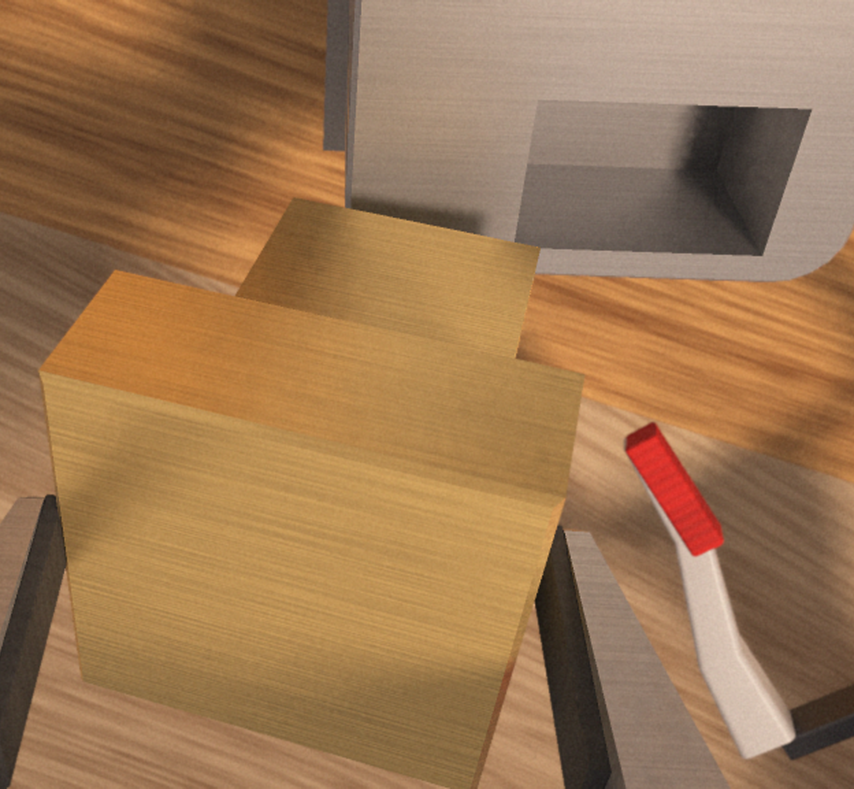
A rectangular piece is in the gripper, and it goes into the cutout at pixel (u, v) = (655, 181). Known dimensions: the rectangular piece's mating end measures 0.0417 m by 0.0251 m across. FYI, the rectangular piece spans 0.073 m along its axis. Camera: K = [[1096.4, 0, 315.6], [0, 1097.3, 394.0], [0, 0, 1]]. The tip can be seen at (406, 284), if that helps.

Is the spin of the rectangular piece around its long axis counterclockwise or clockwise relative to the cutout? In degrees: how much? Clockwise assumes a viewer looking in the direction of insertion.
Clockwise, 2.1°
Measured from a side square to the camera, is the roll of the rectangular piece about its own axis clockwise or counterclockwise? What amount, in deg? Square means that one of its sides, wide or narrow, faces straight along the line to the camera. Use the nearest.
Counterclockwise, 11.2°
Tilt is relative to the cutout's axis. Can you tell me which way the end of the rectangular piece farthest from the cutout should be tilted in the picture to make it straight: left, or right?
Right
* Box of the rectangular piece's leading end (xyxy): [287, 197, 540, 367]
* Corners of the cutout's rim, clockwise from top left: (537, 99), (812, 109), (762, 256), (513, 247)
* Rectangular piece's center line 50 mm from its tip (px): (328, 481)
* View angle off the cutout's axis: 32.4°
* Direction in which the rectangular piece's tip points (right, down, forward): [0.28, -0.62, 0.74]
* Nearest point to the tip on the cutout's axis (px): (672, 219)
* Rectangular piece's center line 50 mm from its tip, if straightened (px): (421, 489)
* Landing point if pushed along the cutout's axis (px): (403, 244)
